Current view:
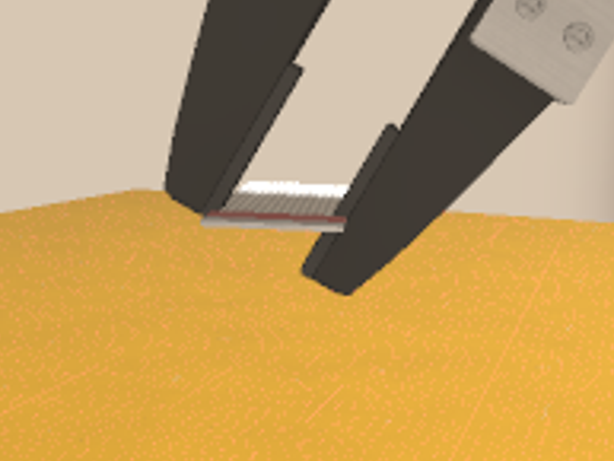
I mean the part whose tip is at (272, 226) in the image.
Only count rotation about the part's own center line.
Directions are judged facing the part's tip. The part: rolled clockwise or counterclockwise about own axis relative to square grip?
counterclockwise
